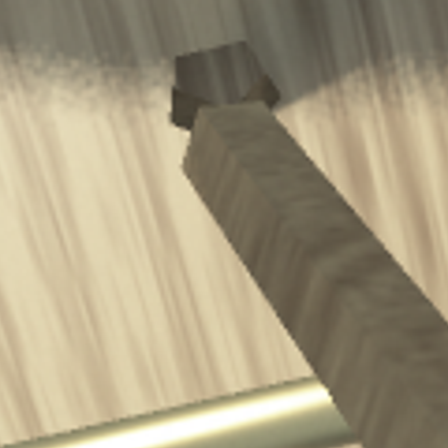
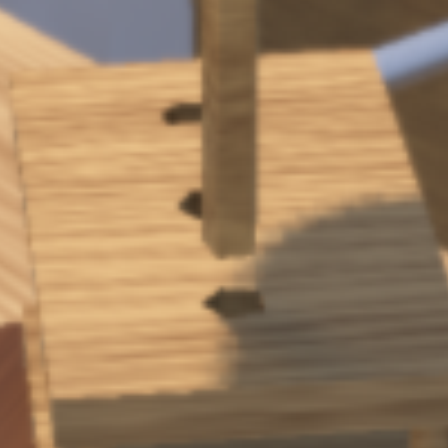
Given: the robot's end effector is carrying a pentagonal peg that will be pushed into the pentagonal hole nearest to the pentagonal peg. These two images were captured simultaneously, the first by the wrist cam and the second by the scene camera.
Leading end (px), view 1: (231, 146)
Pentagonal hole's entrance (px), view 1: (221, 93)
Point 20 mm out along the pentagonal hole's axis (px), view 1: (234, 216)
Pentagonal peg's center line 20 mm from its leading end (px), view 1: (318, 264)
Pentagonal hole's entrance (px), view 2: (234, 302)
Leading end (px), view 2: (230, 242)
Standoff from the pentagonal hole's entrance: 8.8 mm
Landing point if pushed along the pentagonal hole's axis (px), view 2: (232, 303)
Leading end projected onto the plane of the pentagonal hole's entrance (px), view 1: (226, 97)
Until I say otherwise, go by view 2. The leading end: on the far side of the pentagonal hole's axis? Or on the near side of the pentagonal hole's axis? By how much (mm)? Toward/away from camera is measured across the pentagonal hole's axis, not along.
Near side, 0.3 mm
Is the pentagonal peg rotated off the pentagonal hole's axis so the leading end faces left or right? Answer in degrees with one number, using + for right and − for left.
-2
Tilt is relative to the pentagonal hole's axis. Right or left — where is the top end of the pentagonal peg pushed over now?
It is pushed over to the right.
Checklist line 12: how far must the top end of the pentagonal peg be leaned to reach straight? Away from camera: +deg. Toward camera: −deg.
12°
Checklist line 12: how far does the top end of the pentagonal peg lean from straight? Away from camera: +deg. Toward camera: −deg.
-12°
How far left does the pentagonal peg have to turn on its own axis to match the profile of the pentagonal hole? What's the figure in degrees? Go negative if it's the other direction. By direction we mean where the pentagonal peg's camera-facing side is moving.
-13
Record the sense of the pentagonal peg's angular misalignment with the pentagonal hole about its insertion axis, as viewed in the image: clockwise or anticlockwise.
clockwise
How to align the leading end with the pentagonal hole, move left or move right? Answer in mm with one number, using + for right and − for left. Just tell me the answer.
0.3
